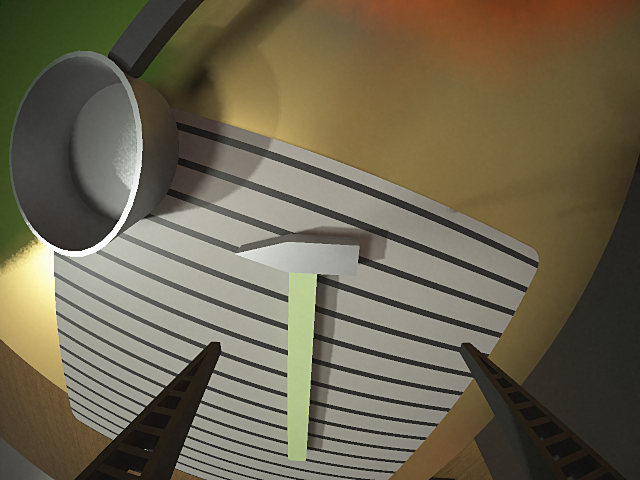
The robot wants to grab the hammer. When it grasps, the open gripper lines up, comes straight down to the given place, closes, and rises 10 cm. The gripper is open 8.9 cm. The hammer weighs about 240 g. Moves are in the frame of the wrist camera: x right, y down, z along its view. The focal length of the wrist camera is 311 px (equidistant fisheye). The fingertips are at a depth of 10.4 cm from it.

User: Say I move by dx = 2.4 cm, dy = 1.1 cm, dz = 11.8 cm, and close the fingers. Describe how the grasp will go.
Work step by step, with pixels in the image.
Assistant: Open fingertips: (303, 308) and (421, 308)
Their height above the table: 0.5 cm
Way in: a finger hits the hammer at (302, 317).
Answer: A finger hits the hammer on the way in.
